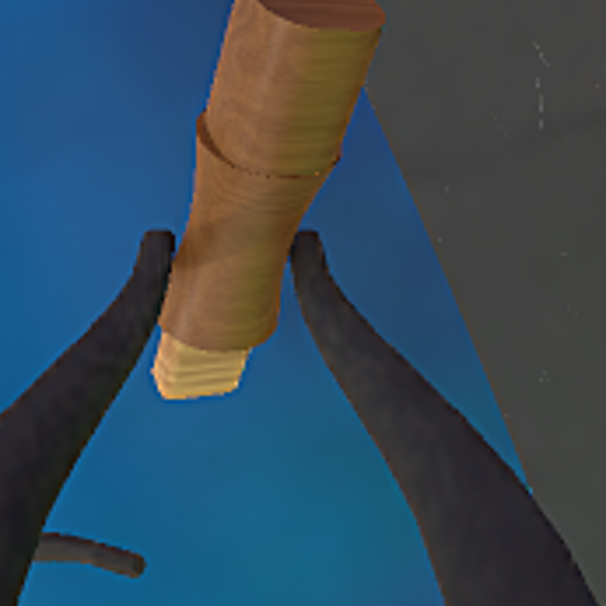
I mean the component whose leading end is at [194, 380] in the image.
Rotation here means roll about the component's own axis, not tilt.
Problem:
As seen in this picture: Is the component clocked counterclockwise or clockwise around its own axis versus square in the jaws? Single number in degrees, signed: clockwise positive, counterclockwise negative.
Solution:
-20
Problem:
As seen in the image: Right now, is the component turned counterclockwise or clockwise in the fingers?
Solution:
Counterclockwise
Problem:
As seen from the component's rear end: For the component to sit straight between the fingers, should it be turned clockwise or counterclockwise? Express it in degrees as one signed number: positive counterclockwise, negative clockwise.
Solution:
-20
